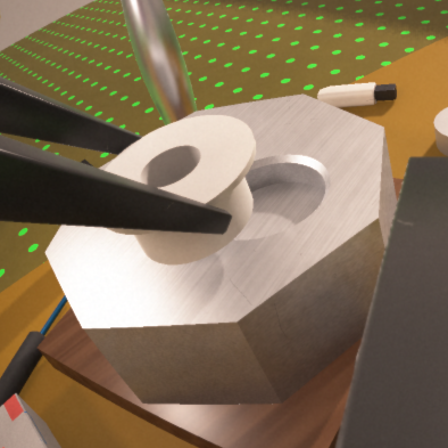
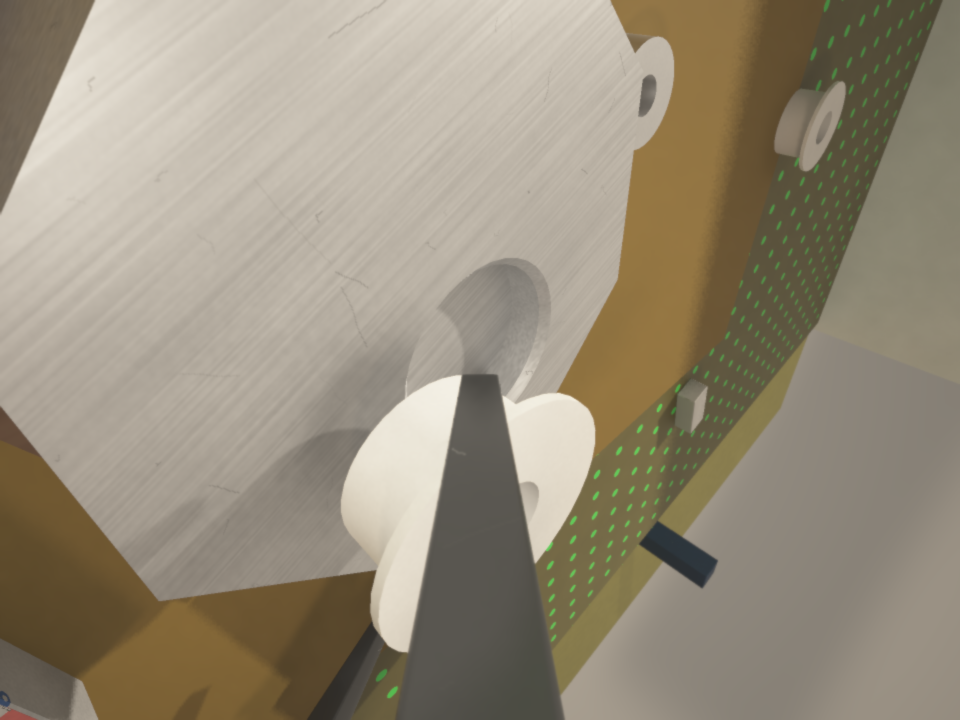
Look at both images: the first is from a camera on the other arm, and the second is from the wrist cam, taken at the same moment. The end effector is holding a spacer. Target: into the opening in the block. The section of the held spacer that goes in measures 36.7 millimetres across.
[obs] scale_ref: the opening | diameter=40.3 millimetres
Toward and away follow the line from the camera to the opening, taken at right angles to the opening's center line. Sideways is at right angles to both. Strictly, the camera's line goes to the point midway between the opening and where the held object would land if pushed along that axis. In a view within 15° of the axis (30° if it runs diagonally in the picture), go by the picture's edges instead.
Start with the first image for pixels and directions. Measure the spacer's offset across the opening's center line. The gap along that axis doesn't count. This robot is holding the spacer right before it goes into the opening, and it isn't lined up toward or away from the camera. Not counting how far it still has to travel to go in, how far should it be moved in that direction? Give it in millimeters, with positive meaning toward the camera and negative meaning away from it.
-12 mm
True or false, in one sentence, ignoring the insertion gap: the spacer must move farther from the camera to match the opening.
True, it must move farther from the camera.
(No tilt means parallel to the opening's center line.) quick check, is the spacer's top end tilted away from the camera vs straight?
no
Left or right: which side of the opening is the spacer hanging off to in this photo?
left
